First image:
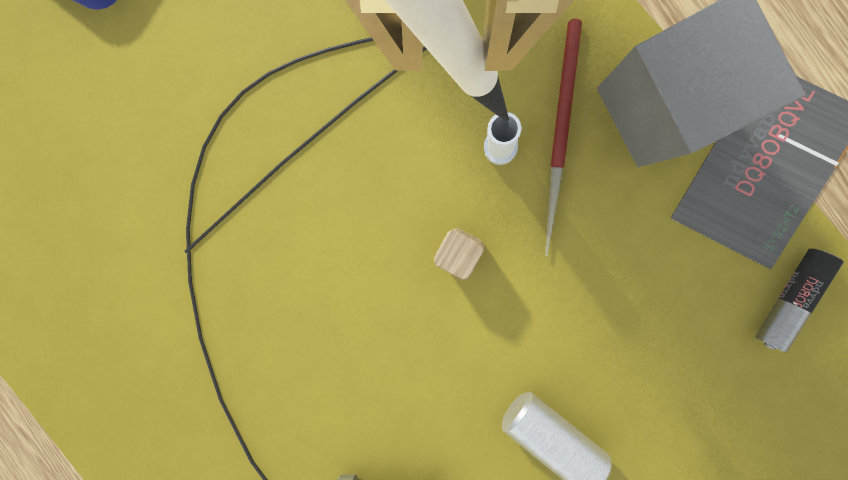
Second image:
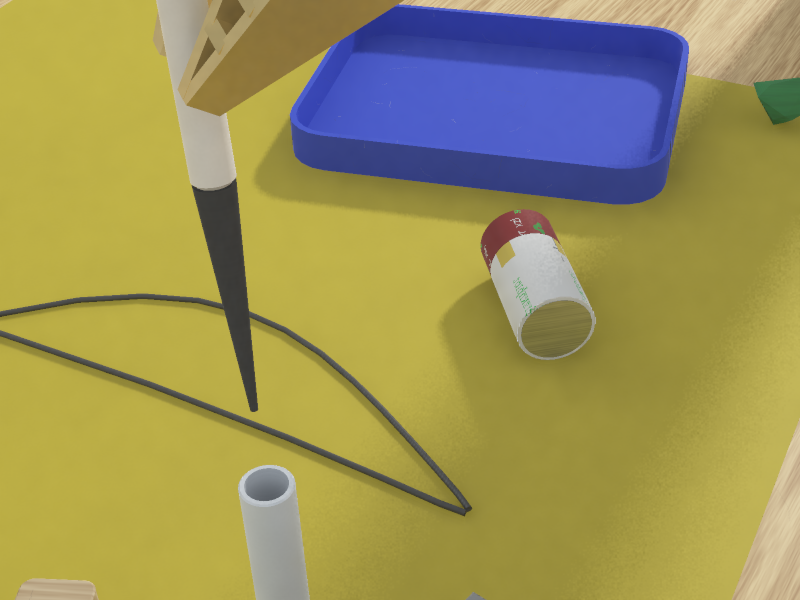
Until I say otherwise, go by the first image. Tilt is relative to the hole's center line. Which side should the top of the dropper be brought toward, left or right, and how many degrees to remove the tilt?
Right, 9°
